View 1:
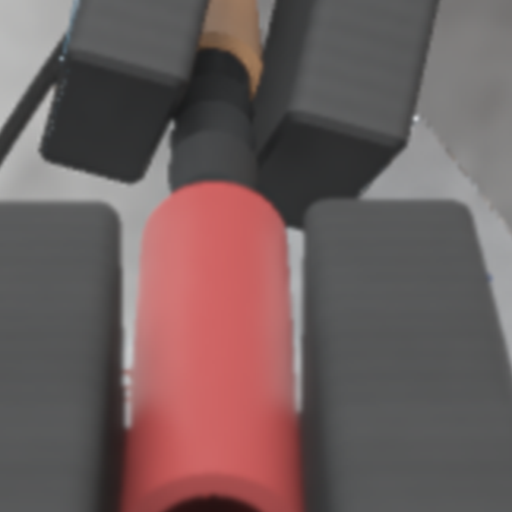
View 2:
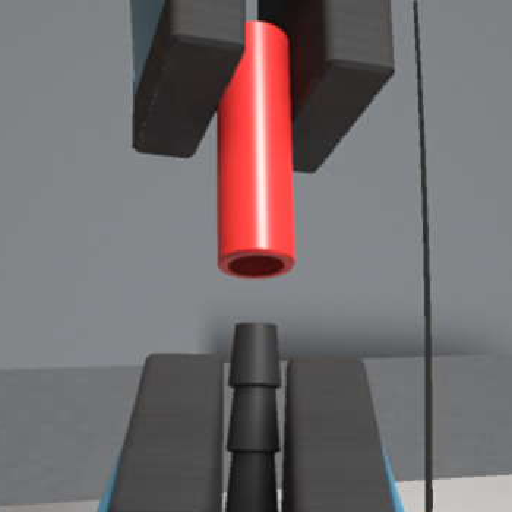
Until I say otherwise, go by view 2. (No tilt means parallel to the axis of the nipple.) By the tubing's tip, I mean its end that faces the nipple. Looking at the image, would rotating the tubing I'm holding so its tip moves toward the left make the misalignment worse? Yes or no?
No
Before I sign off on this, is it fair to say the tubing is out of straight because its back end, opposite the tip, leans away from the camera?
Yes
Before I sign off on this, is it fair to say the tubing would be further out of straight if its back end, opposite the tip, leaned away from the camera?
Yes
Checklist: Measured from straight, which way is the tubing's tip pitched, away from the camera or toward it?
The tip is pitched 8.9° toward the camera.
